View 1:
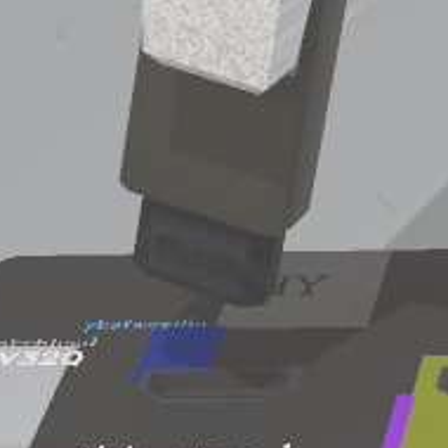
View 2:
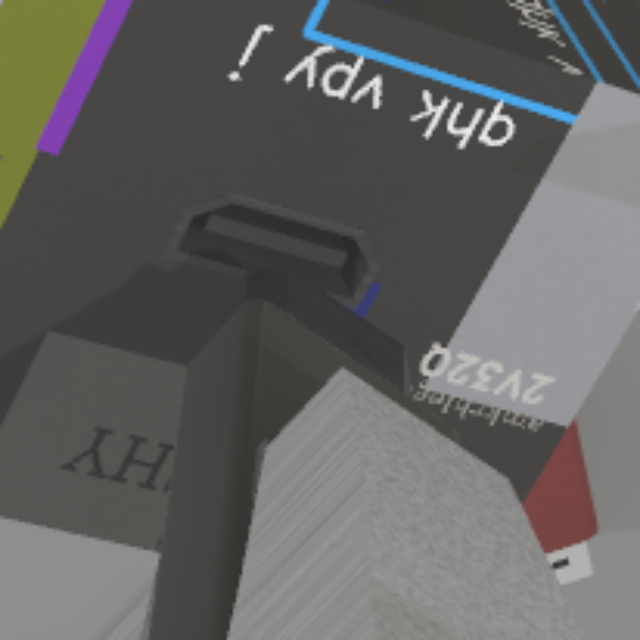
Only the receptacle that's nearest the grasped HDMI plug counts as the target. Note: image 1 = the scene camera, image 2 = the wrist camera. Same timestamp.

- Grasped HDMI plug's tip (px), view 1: [199, 283]
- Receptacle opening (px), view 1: [217, 385]
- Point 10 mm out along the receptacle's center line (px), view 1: [205, 294]
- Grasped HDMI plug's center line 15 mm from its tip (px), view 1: [222, 143]
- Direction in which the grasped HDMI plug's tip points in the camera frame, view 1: [-0.15, 0.90, 0.41]
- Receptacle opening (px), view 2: [279, 247]
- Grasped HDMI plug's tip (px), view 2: [326, 327]
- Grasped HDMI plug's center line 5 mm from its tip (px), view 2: [324, 367]
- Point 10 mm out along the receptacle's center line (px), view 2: [310, 327]
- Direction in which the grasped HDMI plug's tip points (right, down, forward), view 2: [0.00, -0.46, 0.89]
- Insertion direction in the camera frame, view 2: [-0.25, -0.51, 0.82]
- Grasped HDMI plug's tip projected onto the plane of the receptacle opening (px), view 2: [288, 231]
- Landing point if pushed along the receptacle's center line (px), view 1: [214, 392]

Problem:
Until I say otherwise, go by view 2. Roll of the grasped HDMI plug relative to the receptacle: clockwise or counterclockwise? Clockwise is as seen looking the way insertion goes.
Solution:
Clockwise

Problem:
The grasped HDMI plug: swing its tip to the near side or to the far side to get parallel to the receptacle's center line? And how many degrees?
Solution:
8.4° to the near side

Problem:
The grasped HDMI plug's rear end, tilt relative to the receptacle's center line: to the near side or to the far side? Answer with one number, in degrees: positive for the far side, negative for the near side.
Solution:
-8.4

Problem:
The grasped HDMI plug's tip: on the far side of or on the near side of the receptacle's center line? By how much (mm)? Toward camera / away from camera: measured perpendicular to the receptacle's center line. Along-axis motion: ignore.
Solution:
1 mm to the near side

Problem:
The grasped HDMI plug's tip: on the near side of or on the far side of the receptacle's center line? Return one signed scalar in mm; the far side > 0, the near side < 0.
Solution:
-1

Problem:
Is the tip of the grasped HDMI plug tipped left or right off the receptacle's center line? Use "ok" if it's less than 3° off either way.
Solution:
Right

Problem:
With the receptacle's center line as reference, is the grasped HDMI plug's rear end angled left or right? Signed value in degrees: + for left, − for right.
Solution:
12.9

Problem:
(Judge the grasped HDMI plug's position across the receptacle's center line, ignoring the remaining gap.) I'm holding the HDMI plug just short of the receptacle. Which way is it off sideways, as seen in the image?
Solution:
Right.

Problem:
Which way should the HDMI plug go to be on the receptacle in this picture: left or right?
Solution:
left

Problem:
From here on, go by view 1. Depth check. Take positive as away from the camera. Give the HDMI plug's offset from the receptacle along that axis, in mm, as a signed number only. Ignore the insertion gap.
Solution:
-1

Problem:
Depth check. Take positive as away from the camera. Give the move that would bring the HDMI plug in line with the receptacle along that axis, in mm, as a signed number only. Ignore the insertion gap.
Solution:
+1
